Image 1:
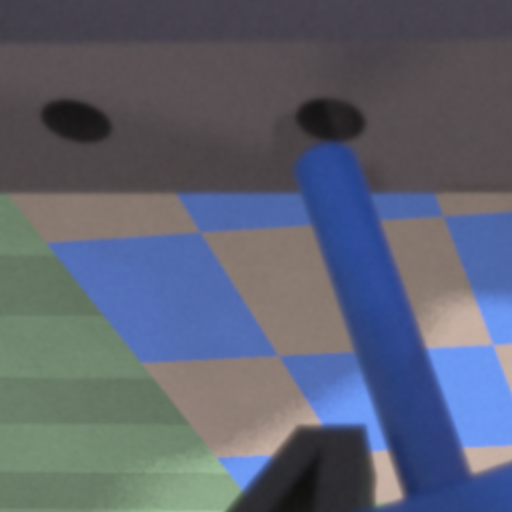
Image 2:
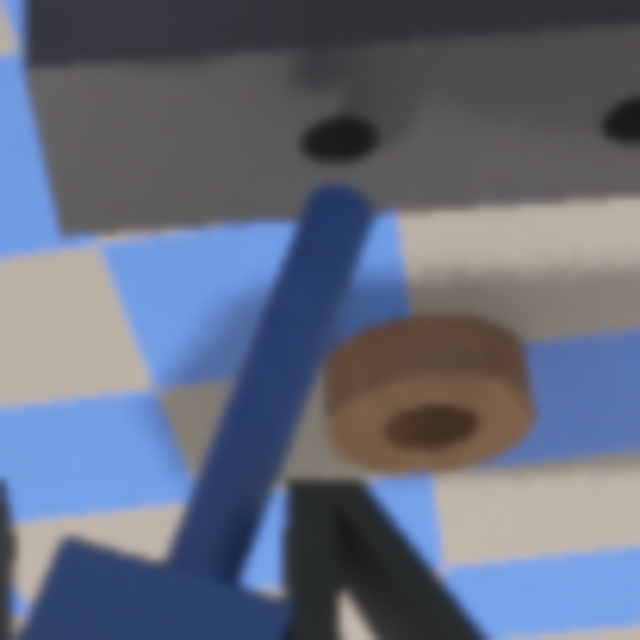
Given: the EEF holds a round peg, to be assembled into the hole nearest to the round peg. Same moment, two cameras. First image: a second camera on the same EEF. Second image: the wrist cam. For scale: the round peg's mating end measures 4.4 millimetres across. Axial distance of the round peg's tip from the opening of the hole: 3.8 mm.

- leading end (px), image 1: (322, 157)
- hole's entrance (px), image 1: (330, 120)
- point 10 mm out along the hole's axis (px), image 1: (314, 237)
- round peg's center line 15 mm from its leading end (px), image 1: (385, 334)
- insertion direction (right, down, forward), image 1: [0.04, -0.86, 0.51]
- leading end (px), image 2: (345, 198)
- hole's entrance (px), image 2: (339, 141)
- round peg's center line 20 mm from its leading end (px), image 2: (239, 474)
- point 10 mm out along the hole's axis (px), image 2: (353, 277)
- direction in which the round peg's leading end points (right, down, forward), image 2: [0.33, -0.81, 0.48]
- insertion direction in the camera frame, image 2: [-0.04, -0.86, 0.50]
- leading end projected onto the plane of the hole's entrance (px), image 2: (340, 148)
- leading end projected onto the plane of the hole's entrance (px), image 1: (328, 113)
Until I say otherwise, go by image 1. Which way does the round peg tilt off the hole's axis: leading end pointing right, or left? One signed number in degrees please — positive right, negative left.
-21
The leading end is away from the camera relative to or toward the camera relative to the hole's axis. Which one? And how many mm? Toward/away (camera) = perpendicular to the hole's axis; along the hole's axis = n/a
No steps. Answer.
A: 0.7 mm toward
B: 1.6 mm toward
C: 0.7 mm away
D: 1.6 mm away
A
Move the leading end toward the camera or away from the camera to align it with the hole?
away
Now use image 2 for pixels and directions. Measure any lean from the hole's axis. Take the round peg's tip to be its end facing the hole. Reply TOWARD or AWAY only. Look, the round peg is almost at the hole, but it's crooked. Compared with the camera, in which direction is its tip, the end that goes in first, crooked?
AWAY
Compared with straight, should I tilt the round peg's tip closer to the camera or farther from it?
Closer to the camera.
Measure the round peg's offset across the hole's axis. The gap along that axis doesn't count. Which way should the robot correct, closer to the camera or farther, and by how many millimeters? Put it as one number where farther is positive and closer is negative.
-0.7 mm
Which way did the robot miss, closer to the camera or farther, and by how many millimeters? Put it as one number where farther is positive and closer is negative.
+0.7 mm
